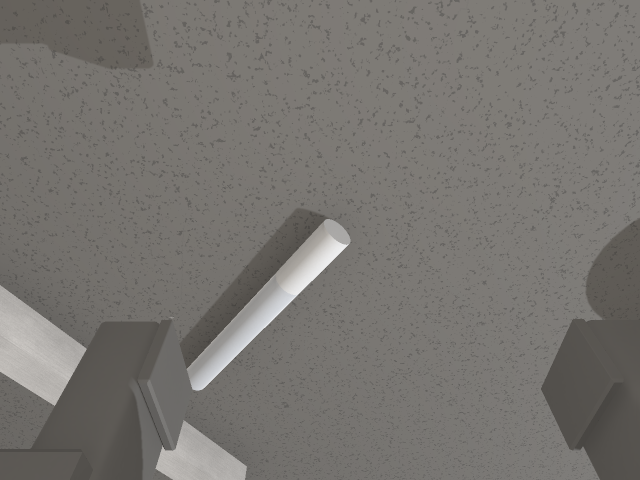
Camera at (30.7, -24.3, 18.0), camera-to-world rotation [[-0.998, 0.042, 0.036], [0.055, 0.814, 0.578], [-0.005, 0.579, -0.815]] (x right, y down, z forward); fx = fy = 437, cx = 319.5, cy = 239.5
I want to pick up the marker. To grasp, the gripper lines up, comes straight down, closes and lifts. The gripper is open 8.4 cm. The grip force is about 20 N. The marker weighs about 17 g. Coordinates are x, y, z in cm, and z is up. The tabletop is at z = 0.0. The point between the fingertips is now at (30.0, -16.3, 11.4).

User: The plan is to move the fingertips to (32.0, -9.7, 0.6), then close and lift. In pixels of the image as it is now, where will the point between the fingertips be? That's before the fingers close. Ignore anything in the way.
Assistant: (310, 275)

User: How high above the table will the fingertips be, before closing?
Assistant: 0.6 cm

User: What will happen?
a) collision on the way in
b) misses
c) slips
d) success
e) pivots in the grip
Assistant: d
